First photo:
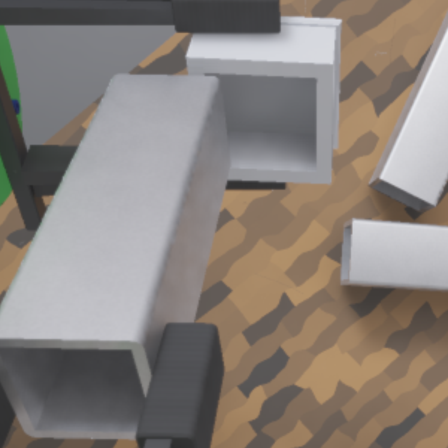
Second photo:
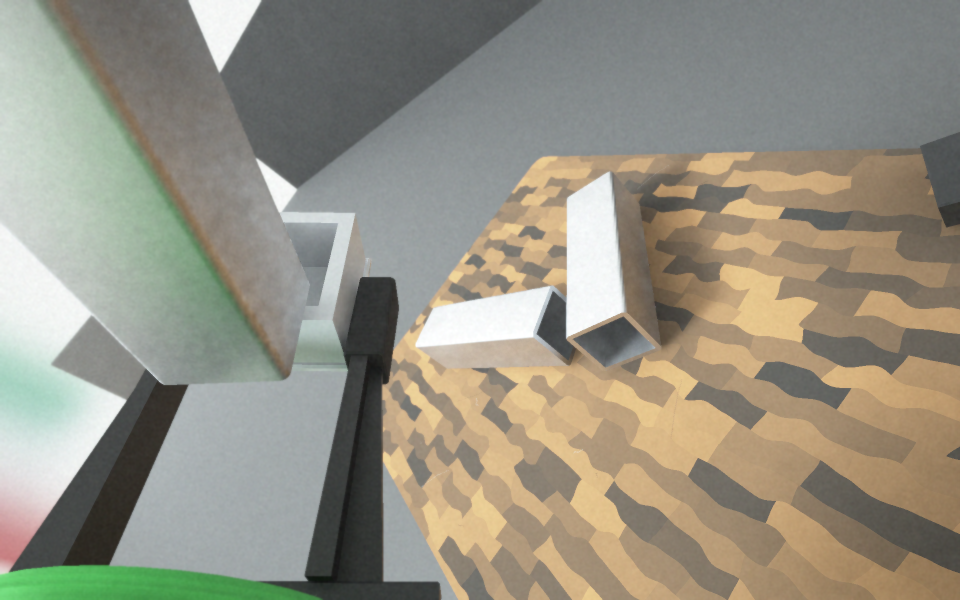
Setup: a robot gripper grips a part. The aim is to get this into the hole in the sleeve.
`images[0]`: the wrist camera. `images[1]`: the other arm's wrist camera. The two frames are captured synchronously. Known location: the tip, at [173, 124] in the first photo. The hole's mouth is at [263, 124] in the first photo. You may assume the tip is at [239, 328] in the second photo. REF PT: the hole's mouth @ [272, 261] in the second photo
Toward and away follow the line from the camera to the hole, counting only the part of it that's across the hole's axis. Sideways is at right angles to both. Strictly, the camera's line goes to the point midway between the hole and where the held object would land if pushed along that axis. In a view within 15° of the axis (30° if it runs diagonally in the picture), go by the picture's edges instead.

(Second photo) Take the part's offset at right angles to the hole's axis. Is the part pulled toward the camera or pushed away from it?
pulled

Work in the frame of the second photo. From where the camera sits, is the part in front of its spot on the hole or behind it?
in front

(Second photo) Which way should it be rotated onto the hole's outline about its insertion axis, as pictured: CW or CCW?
CW

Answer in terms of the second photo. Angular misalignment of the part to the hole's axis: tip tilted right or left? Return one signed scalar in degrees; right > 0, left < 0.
2

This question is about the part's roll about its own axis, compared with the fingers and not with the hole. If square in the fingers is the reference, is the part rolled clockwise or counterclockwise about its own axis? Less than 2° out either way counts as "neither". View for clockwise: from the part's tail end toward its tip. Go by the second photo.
neither
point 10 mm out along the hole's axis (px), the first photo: [260, 144]
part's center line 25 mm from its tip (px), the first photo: [156, 173]
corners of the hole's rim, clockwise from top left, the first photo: [204, 72], [316, 78], [316, 171], [214, 167]
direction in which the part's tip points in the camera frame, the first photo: [0.01, -0.72, 0.69]
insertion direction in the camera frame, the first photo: [0.01, -0.74, 0.67]
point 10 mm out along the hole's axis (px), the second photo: [262, 235]
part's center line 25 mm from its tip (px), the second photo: [194, 260]
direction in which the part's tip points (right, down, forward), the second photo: [0.02, 0.62, 0.79]
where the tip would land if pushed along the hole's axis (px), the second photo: [244, 336]
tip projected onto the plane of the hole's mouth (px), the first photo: [175, 117]
